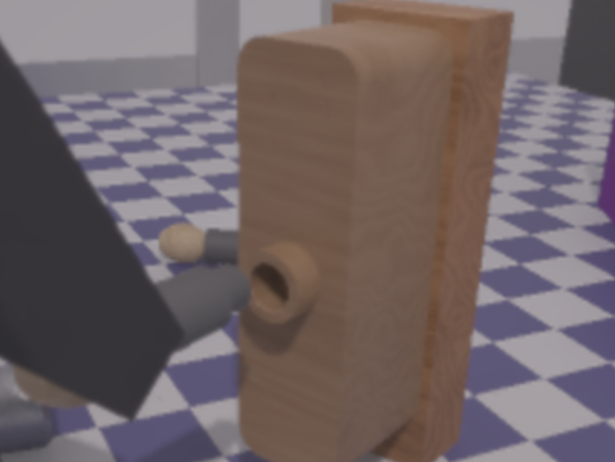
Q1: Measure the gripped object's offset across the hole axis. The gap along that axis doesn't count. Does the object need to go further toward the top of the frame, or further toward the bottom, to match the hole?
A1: Further toward the bottom
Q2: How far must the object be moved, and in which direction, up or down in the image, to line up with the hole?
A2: 3 mm down
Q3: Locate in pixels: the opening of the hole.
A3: [268, 288]
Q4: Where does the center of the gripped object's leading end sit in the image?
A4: [234, 286]
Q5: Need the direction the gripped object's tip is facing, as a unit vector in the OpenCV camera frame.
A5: [0.61, -0.35, 0.72]
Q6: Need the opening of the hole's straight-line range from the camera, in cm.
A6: 18.9 cm
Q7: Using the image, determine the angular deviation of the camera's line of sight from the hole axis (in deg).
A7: 44.8
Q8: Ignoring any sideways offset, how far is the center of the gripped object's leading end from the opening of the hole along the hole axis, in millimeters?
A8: 10 mm
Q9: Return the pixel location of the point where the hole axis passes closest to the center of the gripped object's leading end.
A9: [236, 303]
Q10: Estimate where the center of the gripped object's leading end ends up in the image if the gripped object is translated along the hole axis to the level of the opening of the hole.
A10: [266, 271]
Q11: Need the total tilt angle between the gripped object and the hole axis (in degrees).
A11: 0.0
